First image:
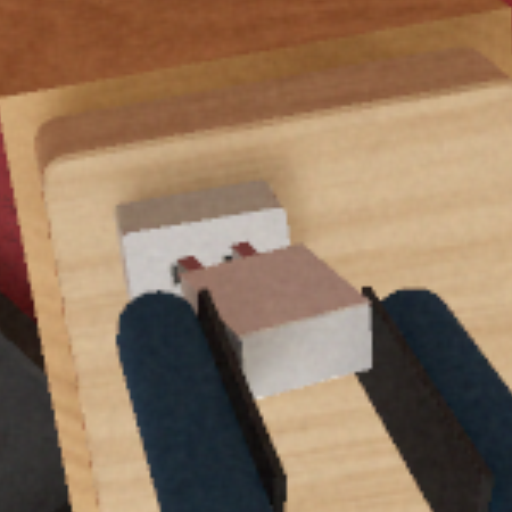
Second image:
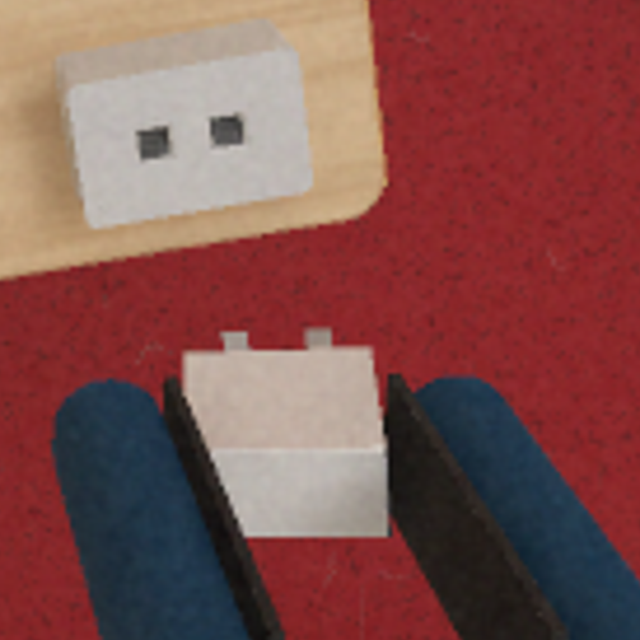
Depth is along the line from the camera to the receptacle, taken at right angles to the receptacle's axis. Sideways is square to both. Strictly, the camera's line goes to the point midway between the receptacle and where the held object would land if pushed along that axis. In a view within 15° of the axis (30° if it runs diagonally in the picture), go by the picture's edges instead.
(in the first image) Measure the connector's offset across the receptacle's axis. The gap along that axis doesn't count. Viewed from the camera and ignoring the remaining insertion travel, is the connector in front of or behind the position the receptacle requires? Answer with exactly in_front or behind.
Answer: in_front

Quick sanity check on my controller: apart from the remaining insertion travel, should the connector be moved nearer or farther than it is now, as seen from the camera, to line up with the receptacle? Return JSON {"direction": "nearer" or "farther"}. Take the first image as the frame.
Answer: {"direction": "farther"}

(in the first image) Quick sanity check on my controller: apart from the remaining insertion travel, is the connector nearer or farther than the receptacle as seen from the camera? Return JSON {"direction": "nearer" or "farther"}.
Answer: {"direction": "nearer"}

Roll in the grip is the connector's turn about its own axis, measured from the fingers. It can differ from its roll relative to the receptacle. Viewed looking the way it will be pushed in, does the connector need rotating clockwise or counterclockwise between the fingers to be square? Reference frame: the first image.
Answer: clockwise

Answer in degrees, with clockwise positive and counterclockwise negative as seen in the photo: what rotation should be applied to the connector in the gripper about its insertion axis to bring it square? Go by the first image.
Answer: +8.2°

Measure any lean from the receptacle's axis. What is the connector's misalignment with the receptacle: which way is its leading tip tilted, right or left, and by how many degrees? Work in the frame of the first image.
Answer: Left, 12.3 degrees
